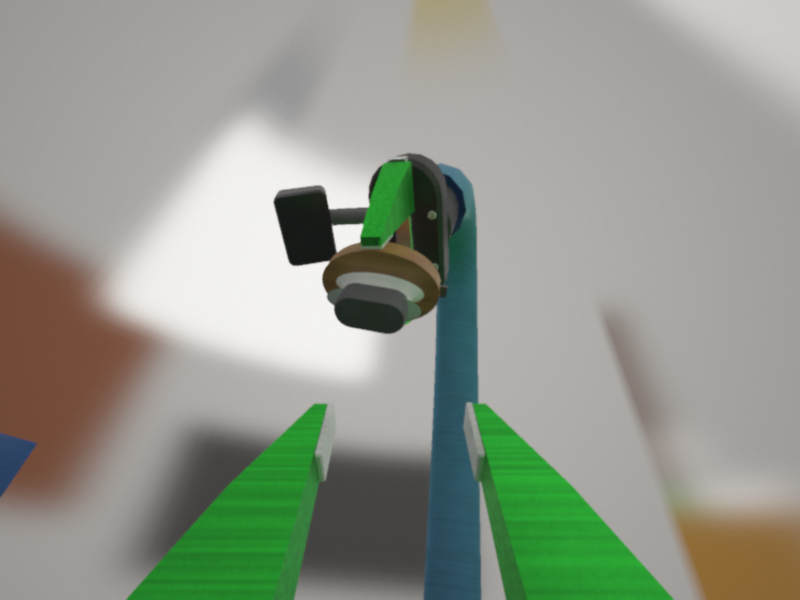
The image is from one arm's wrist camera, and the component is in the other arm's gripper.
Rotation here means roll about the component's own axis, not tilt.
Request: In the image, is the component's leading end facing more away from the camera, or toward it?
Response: toward
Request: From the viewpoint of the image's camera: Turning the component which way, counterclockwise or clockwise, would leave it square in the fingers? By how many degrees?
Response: counterclockwise, 12 degrees
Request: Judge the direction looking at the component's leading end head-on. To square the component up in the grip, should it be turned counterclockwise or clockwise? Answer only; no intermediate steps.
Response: counterclockwise
